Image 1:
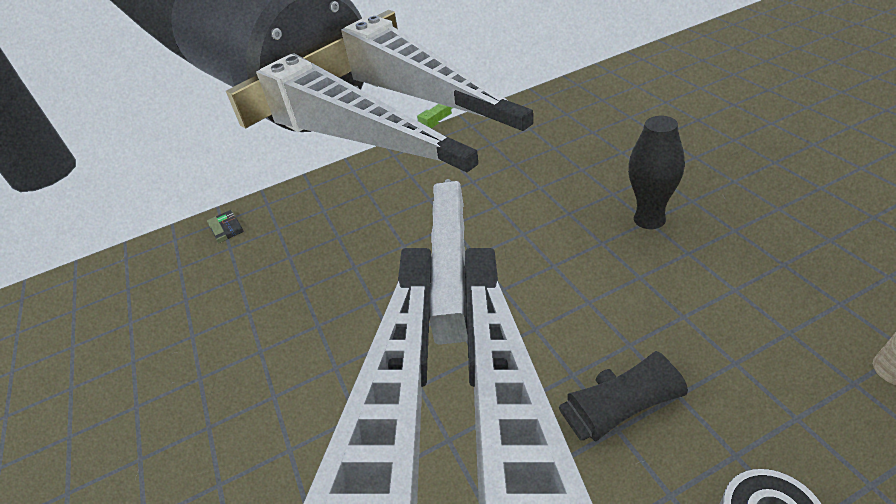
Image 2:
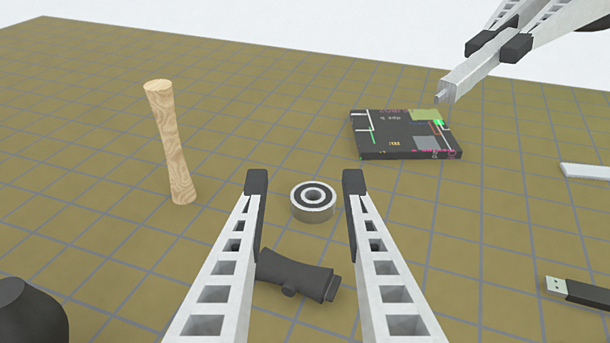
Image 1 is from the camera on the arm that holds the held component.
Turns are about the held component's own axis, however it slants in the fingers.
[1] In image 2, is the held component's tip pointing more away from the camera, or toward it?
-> Toward
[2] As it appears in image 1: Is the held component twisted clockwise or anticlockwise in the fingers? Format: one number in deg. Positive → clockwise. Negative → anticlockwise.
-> -8
